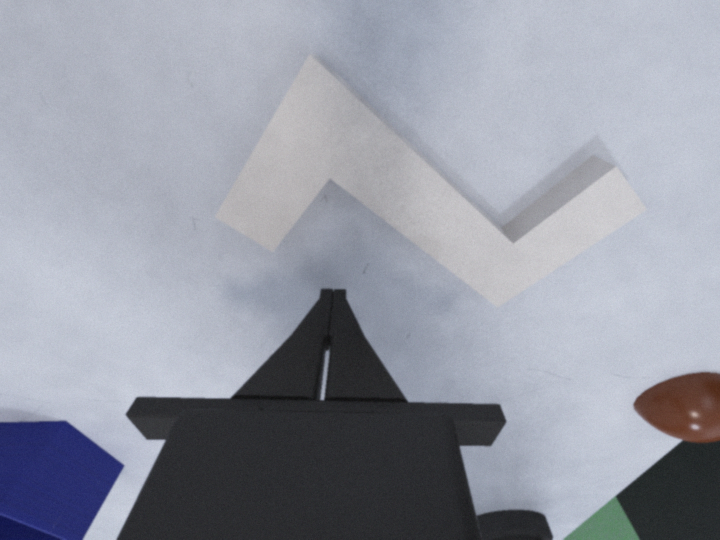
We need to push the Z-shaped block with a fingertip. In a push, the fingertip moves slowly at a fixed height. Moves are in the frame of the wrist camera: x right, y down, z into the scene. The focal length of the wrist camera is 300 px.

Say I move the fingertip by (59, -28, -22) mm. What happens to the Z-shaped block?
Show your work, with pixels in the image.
The push goes from (334, 296) to (489, 225).
In the image, it goes mostly right.
The center of mass is at (424, 205).
The push's line passes below the center of mass.
Pushing right, below the center of mass, turns it counterclockwise.
Answer: It slides, and turns counterclockwise by about 20° (seen from above).
